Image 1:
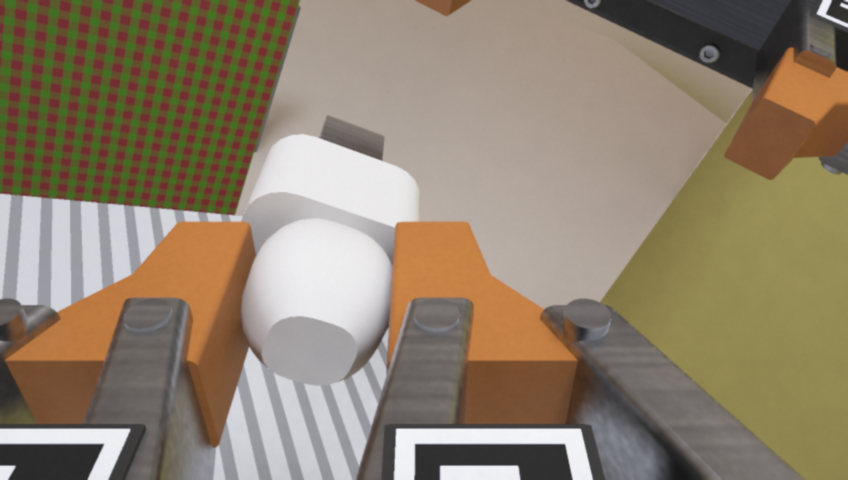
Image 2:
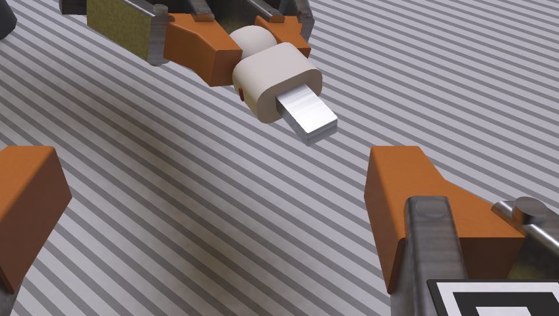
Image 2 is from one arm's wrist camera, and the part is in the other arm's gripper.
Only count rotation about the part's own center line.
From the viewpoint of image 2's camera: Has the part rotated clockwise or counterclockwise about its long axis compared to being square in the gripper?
counterclockwise
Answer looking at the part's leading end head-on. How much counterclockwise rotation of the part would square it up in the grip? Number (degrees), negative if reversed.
-23
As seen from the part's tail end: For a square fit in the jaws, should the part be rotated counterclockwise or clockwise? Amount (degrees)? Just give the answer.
23 degrees counterclockwise
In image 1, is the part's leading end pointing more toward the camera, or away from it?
away
